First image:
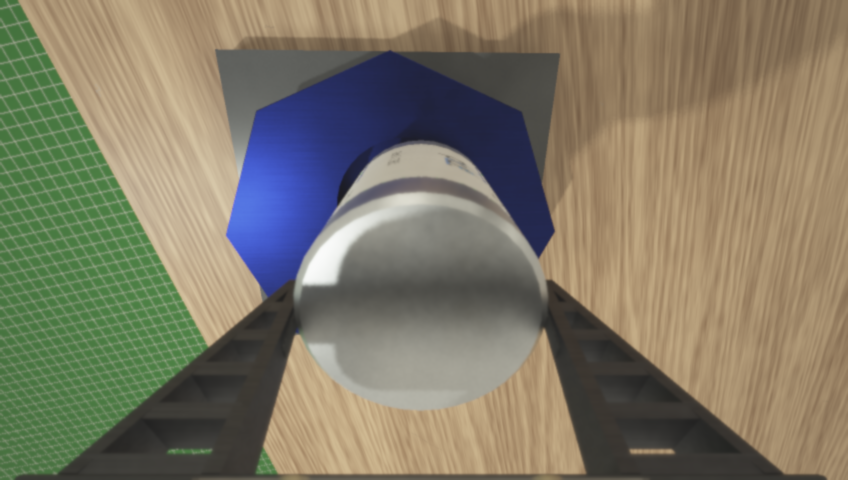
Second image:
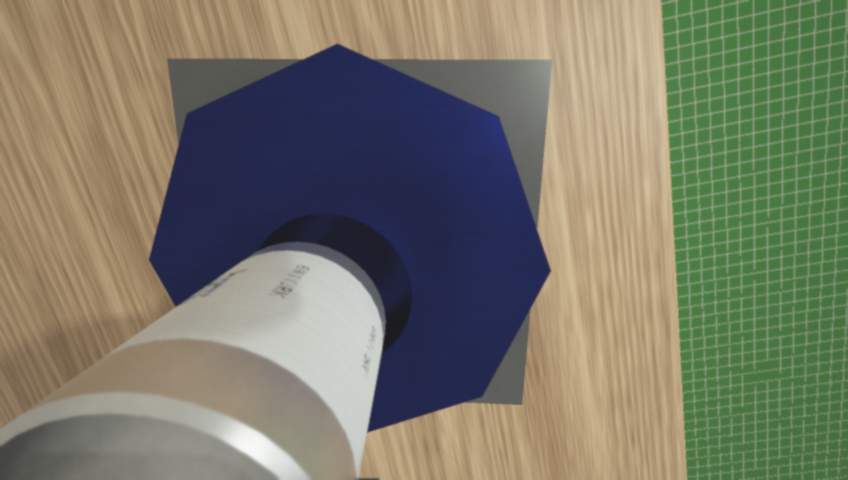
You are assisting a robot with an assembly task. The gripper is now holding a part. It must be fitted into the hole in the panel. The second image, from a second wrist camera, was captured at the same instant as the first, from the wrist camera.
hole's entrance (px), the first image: [407, 209]
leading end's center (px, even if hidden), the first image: [420, 209]
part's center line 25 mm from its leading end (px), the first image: [420, 229]
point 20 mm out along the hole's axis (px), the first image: [408, 223]
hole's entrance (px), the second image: [329, 295]
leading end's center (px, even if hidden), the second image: [305, 318]
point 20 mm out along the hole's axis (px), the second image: [314, 315]
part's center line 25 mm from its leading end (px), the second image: [282, 354]
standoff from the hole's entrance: 13.7 mm
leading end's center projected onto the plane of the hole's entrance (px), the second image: [316, 304]
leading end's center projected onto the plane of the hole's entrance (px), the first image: [419, 200]
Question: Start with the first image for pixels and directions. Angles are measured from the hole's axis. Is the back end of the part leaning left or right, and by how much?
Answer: Left, 2.7°
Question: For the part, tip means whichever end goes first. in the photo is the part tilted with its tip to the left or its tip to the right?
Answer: right
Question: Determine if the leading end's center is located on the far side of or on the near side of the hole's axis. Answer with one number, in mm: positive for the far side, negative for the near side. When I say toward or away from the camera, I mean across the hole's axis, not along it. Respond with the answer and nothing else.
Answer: -3.7
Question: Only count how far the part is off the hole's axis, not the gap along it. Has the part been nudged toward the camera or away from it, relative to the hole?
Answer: Toward it
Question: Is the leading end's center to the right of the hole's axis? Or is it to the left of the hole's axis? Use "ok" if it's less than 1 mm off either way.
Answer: right
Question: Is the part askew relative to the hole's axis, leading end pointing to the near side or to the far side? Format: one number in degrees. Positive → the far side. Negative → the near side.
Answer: 1.6
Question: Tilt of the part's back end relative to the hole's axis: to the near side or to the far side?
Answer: near side
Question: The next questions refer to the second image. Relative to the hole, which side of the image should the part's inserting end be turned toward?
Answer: Right
